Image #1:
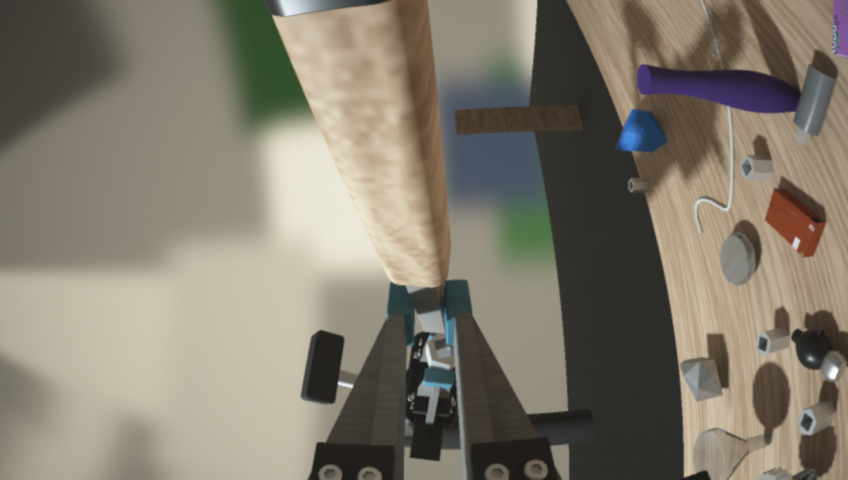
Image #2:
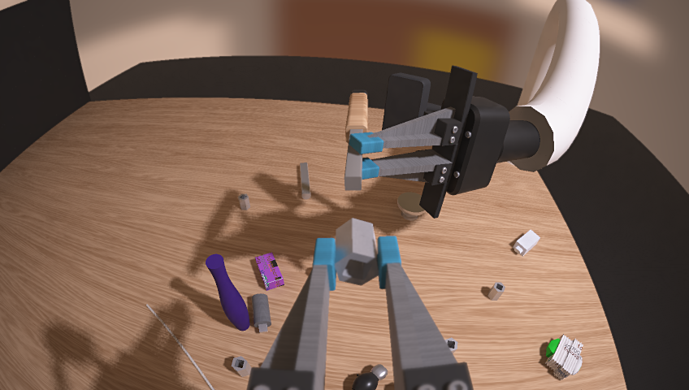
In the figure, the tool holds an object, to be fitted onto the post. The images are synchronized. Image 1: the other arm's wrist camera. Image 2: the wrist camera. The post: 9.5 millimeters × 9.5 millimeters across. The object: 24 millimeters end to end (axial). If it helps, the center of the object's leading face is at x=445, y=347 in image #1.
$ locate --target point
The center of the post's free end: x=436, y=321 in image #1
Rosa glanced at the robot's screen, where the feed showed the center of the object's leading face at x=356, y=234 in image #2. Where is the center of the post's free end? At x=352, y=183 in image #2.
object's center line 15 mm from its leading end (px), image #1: x=443, y=354
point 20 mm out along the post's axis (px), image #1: x=439, y=333
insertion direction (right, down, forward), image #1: [-0.10, -0.47, -0.88]
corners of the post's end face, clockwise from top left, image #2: x=344, y=176, x=361, y=176, x=361, y=190, x=344, y=190
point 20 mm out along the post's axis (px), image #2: x=351, y=206
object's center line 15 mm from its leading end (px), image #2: x=356, y=255
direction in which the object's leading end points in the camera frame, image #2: [0.01, -0.50, 0.86]
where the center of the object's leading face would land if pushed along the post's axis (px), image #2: x=358, y=187
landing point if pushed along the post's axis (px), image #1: x=441, y=329
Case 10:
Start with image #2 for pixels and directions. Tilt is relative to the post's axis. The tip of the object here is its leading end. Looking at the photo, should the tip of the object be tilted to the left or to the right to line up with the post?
To the right.
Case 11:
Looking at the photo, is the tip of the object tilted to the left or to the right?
To the left.
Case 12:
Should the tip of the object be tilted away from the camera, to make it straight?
No
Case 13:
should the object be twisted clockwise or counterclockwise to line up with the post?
counterclockwise
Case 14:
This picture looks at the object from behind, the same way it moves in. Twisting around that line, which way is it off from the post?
Clockwise.
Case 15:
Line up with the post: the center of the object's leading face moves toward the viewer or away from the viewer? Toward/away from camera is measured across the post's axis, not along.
toward
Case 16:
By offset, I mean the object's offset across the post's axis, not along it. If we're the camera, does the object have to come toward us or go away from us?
toward us
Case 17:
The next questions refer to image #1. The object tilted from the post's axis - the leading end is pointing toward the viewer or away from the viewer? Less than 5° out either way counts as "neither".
neither
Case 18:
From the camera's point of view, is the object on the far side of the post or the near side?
The near side
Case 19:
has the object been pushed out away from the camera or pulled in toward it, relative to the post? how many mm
pulled in toward the camera, 4 mm
